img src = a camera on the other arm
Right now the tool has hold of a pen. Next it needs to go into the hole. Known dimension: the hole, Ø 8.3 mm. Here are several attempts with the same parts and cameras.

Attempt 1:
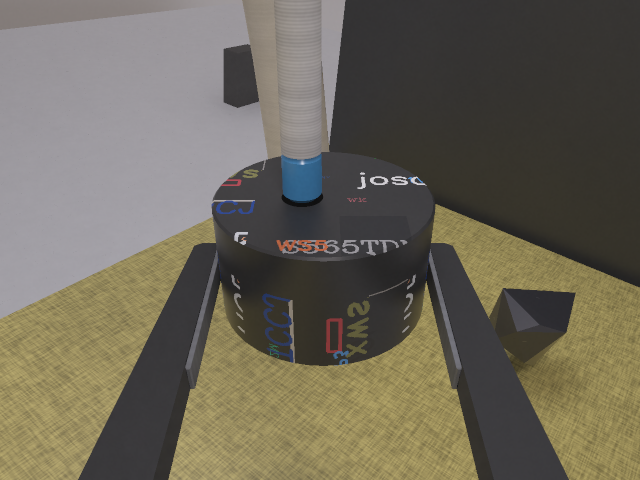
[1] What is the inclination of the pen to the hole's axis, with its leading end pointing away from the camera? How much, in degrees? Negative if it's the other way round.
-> 0
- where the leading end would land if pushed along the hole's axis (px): [302, 196]
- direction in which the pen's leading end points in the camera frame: [0.00, 0.84, 0.55]

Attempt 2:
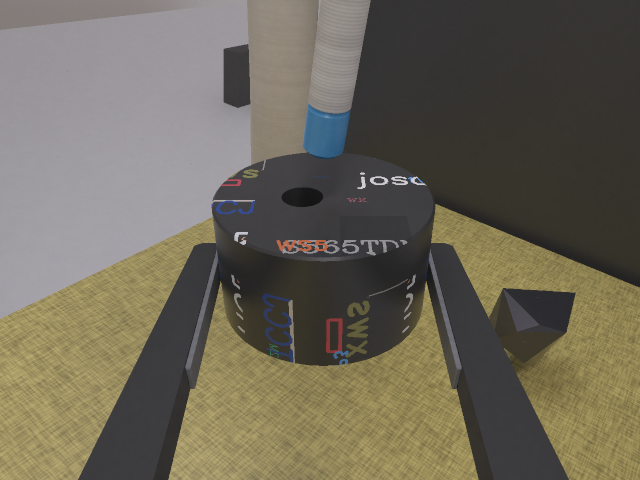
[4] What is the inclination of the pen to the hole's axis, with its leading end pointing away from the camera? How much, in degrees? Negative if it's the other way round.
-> +6
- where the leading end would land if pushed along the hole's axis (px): [322, 198]
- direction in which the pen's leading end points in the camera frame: [-0.14, 0.77, 0.63]
